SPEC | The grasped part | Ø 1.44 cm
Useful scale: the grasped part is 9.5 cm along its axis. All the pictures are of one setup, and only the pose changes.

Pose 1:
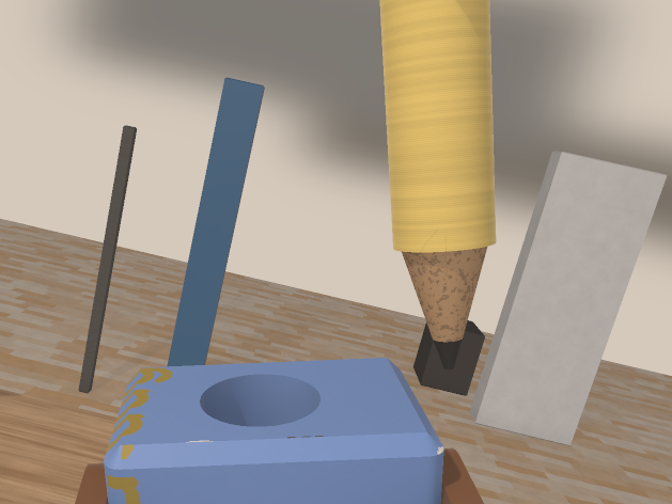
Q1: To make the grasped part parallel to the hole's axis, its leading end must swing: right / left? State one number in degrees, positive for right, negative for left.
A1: -4
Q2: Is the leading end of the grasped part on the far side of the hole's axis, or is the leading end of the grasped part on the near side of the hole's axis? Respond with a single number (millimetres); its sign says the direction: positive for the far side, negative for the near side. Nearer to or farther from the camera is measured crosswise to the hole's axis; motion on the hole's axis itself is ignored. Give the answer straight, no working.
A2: 4.8
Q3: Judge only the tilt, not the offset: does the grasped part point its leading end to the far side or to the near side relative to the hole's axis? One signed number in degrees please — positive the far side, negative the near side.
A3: -7

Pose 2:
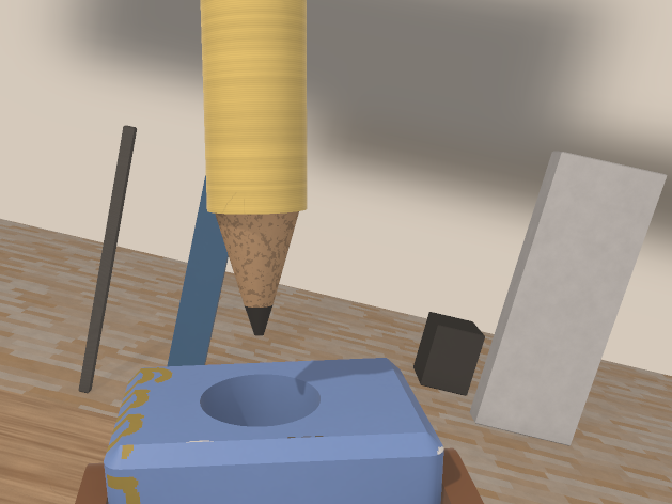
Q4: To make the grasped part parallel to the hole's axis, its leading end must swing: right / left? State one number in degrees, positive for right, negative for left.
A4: 1
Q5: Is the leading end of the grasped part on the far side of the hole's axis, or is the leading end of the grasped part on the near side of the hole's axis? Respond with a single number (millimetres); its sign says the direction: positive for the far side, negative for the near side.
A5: 2.0
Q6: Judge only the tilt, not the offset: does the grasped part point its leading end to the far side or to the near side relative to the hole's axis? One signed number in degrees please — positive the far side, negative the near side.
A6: -6

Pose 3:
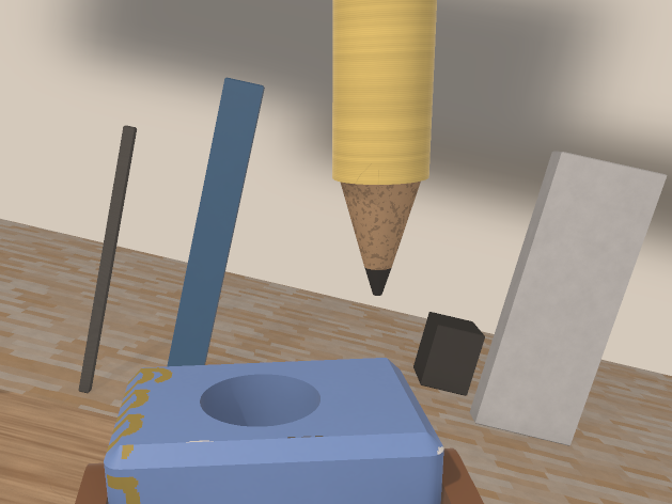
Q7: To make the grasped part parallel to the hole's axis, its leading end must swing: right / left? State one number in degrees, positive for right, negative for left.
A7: 0
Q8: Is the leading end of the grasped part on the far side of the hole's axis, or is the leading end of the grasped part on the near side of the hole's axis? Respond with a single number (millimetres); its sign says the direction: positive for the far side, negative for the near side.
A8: 12.6
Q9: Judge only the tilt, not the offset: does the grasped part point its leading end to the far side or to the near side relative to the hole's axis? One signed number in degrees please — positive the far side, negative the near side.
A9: 0

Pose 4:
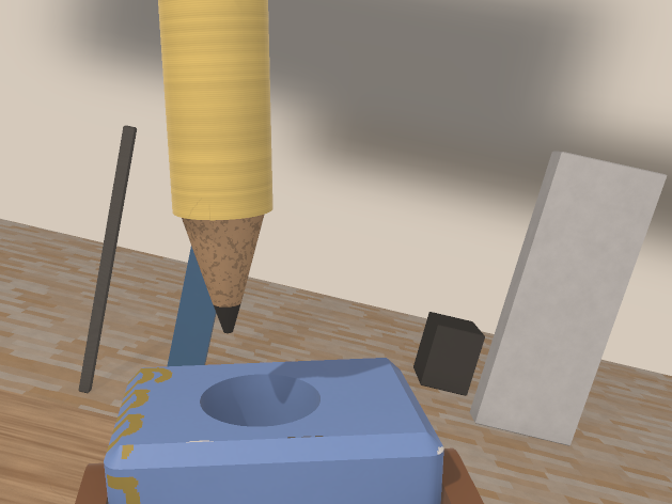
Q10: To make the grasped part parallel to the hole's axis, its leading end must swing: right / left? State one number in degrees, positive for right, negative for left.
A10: 0
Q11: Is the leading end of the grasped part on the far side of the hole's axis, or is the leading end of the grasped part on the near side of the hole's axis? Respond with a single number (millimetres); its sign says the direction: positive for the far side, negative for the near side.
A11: 3.4
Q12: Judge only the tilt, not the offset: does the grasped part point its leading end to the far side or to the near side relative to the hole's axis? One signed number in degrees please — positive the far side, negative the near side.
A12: 0

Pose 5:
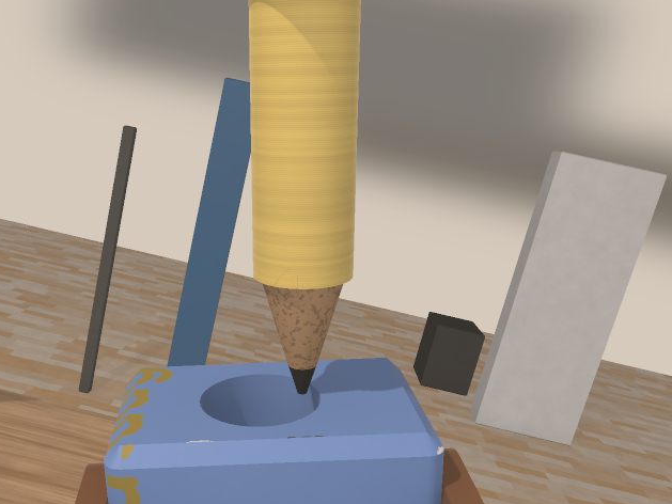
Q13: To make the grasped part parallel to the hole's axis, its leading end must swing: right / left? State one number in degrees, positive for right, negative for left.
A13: 1
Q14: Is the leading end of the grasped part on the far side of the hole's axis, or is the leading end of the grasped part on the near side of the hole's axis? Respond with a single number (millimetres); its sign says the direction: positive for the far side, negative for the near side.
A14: 1.5
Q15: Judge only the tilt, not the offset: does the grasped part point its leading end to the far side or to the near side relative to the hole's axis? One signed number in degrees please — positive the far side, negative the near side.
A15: 0

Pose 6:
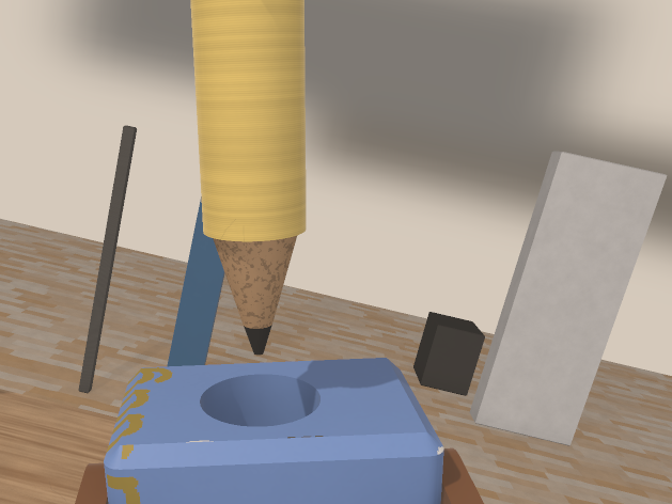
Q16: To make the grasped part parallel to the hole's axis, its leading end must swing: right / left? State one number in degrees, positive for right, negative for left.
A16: 0
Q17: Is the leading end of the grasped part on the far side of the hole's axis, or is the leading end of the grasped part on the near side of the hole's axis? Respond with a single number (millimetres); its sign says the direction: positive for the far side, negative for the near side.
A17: 0.0
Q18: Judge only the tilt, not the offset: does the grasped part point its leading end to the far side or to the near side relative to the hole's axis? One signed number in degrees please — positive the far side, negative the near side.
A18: 0

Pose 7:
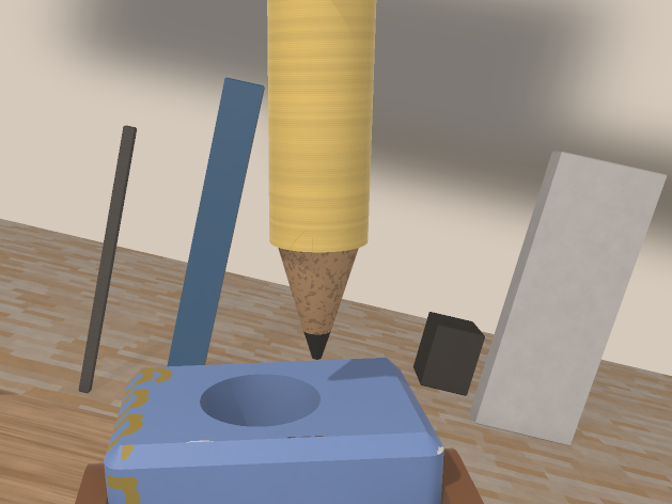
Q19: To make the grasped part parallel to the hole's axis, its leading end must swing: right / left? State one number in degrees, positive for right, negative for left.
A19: 1
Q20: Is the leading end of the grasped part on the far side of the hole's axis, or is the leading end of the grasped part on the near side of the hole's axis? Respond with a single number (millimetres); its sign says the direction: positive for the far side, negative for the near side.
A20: 5.1
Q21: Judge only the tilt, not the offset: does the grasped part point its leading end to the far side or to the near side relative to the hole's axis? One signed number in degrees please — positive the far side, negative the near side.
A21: 0

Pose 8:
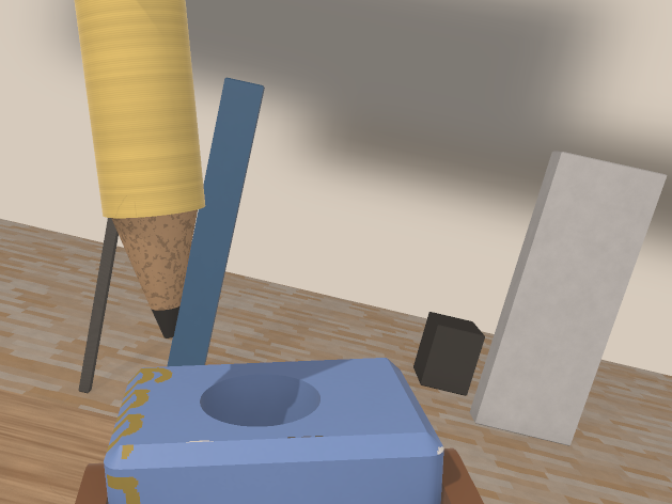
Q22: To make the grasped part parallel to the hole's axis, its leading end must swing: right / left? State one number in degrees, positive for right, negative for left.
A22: -3
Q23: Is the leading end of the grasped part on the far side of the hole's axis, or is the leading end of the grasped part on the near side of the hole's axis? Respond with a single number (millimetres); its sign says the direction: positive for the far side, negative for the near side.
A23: 0.9
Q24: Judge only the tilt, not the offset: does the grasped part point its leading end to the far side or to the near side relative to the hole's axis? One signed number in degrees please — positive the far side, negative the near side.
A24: -4
